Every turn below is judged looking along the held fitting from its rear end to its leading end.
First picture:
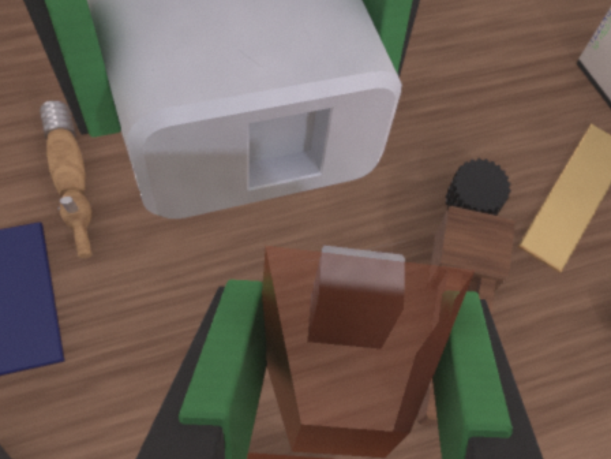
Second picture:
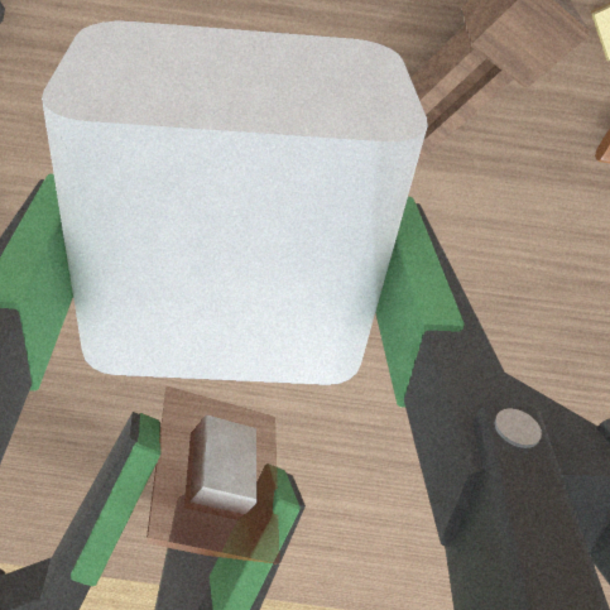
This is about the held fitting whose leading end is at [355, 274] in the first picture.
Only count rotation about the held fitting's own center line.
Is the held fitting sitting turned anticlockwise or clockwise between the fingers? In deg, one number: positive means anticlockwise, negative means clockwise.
-8
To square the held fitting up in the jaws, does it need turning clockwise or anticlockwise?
Anticlockwise
